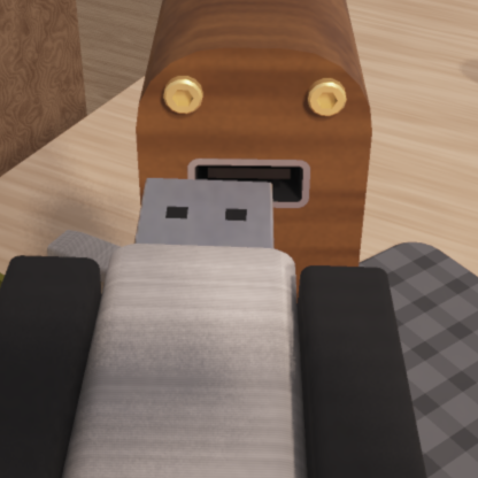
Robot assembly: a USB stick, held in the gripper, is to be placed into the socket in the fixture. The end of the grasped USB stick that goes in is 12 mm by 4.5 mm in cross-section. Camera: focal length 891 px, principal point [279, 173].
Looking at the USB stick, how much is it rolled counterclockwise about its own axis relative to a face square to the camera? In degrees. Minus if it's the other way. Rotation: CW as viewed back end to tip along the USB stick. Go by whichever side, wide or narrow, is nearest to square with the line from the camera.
+3
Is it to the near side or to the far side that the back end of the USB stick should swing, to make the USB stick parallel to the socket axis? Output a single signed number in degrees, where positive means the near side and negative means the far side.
0
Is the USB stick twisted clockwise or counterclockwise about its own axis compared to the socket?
Clockwise
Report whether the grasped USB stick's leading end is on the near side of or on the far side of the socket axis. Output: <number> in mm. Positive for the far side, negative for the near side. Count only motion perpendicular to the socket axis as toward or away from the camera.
-8.7
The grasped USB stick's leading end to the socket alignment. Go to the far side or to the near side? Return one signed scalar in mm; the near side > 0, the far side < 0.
-8.7
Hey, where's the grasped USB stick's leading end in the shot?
[208, 198]
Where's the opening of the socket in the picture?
[248, 183]
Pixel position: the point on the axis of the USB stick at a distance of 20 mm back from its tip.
[197, 344]
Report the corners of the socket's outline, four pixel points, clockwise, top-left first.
[194, 164], [303, 165], [301, 202], [195, 200]
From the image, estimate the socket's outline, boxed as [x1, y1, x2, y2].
[194, 164, 303, 202]
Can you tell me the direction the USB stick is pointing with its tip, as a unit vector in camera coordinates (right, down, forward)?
[-0.02, -0.54, 0.84]
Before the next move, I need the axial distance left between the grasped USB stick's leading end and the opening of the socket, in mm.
15.9
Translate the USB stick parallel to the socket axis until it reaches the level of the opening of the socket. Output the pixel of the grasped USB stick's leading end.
[215, 116]
